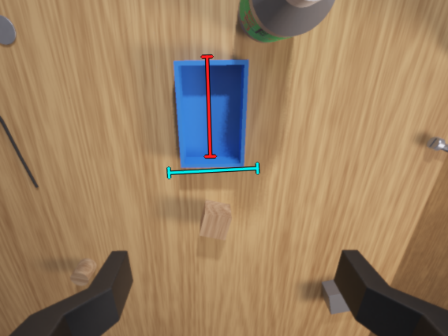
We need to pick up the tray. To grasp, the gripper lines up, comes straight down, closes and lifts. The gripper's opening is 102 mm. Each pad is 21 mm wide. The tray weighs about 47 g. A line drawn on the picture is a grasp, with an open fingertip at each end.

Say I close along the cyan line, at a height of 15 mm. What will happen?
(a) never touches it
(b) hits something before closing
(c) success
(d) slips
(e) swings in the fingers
d
